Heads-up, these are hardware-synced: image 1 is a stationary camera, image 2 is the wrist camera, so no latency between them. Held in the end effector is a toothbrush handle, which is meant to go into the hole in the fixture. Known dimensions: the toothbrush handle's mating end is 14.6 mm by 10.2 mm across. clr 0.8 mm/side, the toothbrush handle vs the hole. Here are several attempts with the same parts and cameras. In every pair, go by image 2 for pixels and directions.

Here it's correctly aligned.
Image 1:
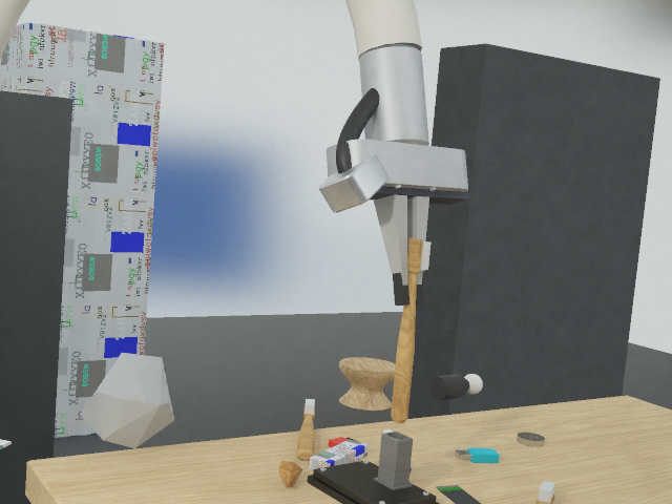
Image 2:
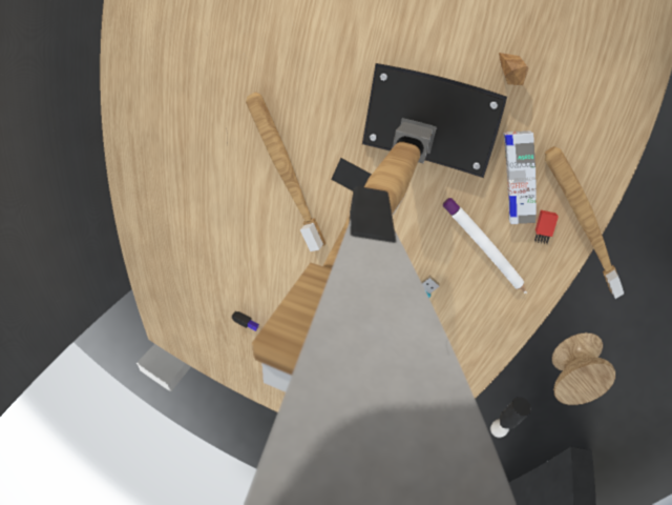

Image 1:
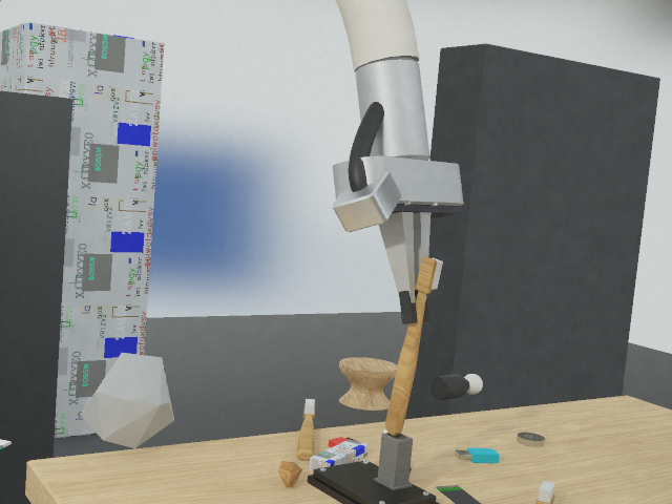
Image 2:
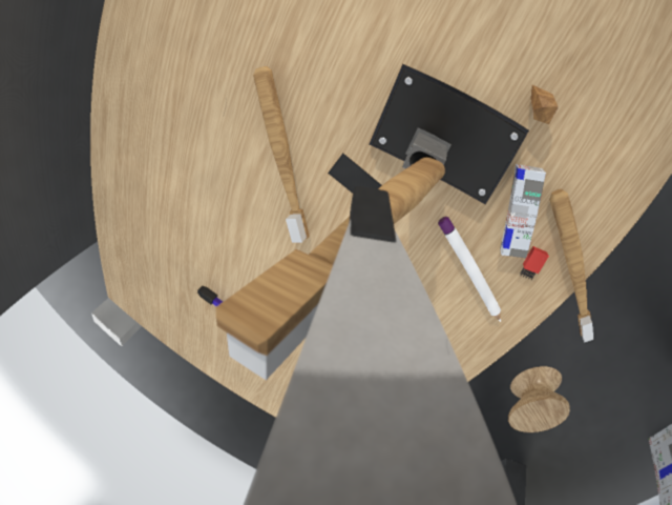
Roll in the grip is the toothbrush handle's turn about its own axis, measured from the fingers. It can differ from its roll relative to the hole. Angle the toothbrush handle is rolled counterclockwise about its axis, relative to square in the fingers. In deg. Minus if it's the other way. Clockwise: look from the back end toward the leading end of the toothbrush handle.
0

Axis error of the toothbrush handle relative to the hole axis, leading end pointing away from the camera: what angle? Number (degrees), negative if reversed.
3

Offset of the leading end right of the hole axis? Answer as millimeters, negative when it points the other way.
5.0
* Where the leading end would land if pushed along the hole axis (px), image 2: (432, 166)

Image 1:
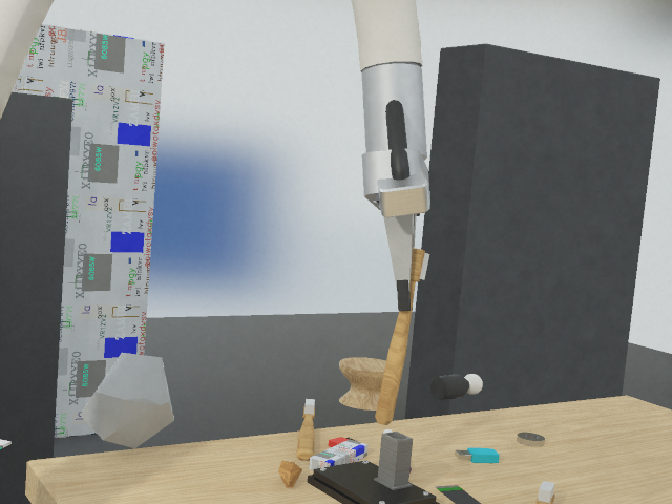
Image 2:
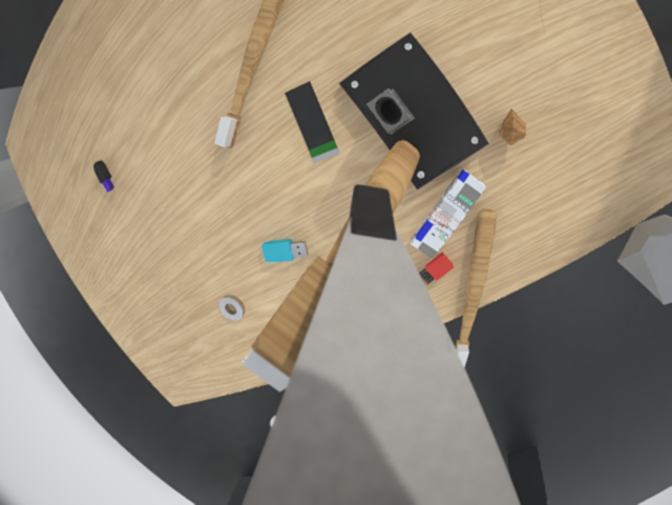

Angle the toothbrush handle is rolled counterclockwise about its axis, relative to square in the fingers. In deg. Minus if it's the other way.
-27

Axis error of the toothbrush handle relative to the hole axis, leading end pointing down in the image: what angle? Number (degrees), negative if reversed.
-7

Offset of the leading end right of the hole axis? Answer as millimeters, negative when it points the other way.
10.7
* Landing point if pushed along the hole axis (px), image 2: (407, 150)
